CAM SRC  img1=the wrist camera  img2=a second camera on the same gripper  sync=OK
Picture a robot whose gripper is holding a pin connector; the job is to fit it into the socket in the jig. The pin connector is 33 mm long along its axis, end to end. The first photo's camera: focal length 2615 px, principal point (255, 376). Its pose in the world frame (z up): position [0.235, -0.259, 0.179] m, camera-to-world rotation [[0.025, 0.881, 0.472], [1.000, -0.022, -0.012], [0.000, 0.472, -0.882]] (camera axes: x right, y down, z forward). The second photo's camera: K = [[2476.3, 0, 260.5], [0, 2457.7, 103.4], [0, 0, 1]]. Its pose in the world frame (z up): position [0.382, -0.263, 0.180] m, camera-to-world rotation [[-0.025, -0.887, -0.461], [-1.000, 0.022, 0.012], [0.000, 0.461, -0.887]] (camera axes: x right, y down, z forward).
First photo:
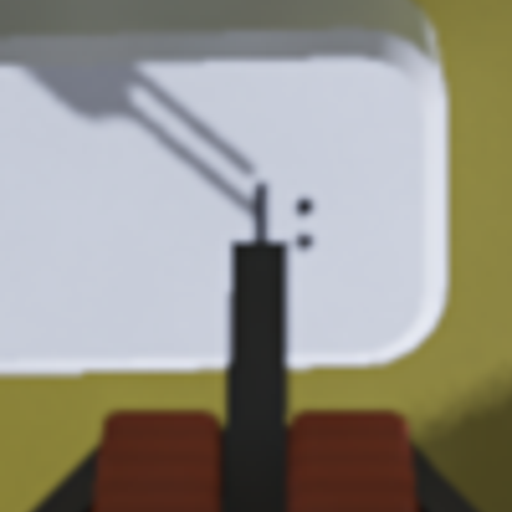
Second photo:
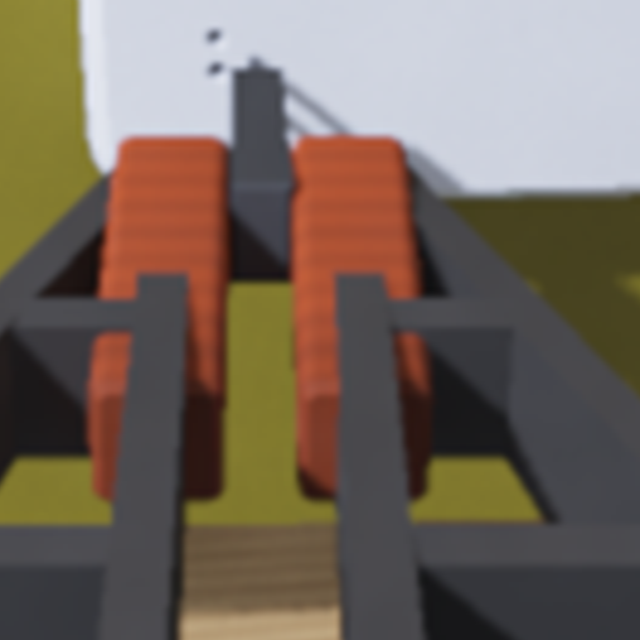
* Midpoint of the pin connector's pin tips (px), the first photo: (262, 203)
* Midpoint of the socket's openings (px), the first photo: (303, 224)
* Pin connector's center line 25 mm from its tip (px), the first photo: (256, 463)
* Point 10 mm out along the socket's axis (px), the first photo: (305, 293)
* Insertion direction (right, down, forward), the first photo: [0.00, -0.47, 0.88]
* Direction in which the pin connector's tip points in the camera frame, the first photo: [0.02, -0.64, 0.77]
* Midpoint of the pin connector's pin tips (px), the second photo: (254, 79)
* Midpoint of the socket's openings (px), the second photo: (216, 55)
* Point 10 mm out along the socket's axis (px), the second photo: (213, 122)
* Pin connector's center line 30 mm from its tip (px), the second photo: (261, 218)
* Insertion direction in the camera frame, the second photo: [0.00, -0.46, 0.89]
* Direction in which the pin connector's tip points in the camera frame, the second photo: [-0.02, -0.28, 0.96]
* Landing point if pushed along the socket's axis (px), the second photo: (254, 76)
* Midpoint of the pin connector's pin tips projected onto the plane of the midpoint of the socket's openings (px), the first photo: (262, 200)

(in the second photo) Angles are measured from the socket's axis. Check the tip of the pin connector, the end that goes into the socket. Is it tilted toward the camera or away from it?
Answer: Away from it

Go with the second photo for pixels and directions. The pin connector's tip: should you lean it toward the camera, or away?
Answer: toward

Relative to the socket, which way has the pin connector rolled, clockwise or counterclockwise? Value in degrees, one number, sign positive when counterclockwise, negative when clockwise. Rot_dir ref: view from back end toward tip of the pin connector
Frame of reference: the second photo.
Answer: -1

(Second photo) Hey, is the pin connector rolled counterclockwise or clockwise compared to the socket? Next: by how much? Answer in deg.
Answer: Clockwise, 1°

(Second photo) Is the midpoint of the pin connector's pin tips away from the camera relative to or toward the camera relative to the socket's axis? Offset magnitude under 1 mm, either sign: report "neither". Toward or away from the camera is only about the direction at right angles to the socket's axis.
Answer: Away
